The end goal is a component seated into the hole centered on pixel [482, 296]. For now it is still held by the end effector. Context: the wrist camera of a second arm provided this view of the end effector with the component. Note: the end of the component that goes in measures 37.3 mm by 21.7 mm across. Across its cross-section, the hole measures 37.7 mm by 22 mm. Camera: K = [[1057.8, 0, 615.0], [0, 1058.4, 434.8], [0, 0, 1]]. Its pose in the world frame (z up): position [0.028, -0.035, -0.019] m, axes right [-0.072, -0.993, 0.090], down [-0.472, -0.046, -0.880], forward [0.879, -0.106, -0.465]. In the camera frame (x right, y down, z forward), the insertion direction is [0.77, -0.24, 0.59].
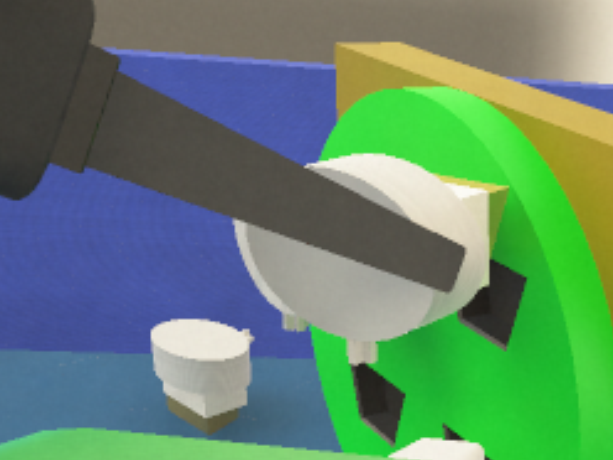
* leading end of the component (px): (454, 217)
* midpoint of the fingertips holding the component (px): (387, 248)
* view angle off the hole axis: 59°
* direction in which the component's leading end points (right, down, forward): [0.50, -0.36, 0.78]
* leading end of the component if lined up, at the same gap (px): (456, 301)

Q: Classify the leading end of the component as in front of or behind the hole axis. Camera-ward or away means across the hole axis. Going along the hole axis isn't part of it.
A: in front

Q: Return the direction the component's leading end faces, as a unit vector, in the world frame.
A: [0.82, -0.57, 0.00]

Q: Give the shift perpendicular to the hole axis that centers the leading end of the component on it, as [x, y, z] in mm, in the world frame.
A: [-1.3, -0.9, -22.8]

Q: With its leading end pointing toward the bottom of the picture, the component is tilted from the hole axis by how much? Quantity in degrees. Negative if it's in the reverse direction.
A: -7

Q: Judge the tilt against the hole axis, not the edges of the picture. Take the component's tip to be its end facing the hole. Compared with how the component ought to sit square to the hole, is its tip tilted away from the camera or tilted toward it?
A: Away from the camera

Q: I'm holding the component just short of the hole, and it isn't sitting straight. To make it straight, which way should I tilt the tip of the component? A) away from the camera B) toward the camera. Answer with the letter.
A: B

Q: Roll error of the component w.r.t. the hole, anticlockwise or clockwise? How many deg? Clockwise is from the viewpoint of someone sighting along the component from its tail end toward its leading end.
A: anticlockwise, 4°

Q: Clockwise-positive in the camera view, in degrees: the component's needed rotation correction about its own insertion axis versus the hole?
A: 4°
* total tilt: 20°
